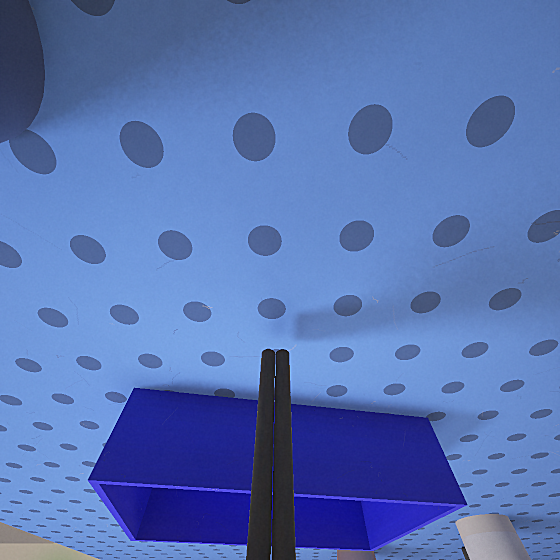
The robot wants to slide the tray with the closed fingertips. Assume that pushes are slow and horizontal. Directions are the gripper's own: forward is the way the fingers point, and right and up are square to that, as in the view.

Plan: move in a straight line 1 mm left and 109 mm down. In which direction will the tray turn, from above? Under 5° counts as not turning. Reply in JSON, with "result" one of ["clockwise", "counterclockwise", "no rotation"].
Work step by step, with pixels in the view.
The push goes from (275, 360) to (272, 461).
In the view, it goes mostly down.
The center of mass is at (272, 469).
The push's line passes through the center of mass.
Pushing down, through the center of mass, slides it with almost no turn.
Answer: {"result": "no rotation"}

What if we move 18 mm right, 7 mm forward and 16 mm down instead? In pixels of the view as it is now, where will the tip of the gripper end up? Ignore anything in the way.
(311, 370)

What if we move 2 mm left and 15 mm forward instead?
(272, 334)

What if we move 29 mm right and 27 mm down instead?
(333, 395)
